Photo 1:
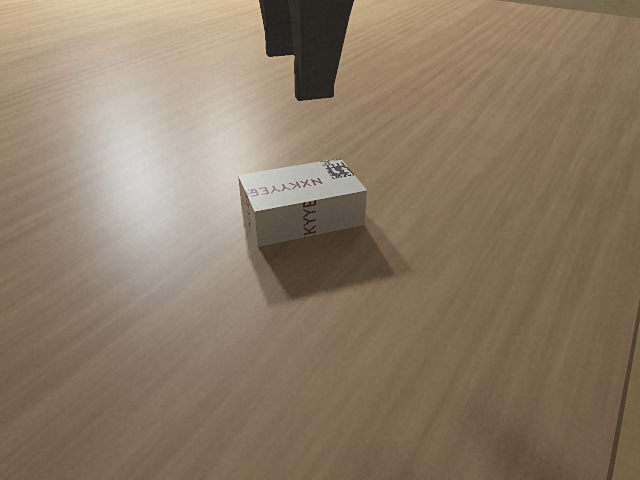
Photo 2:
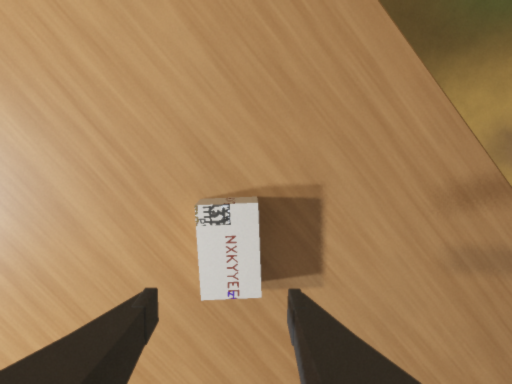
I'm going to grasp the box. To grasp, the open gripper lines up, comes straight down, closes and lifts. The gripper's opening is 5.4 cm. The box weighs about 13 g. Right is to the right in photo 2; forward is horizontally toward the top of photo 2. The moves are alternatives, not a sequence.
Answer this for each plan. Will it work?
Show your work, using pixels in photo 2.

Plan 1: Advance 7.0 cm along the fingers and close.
Open fingertips: (190, 248) and (274, 249)
Their height above the table: 1.1 cm
Way in: clear.
The fingers overlap it by 1.1 cm from their tips.
Width at the pads: 3.7 cm
Once gripped, the pads press on it head-on.
Weight: about 13 g
Center of mass: (230, 246), 0.1 cm horizontally from the middle of where it's gripped
The pads can hold that.
Answer: Yes.

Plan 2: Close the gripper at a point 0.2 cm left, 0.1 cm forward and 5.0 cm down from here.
Open fingertips: (179, 258) and (272, 259)
Their height above the table: 3.1 cm
Way in: clear.
Between the pads: nothing. They close 0.9 cm short of it.
Answer: No.

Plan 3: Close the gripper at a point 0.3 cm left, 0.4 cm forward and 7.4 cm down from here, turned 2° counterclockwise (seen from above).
Open fingertips: (186, 241) and (268, 239)
Their height above the table: 0.7 cm
Way in: clear.
The fingers overlap it by 1.5 cm from their tips.
Width at the pads: 3.7 cm
Once gripped, the pads press on it head-on.
Weight: about 13 g
Center of mass: (230, 246), 0.3 cm horizontally from the middle of where it's gripped
The pads can hold that.
Answer: Yes.
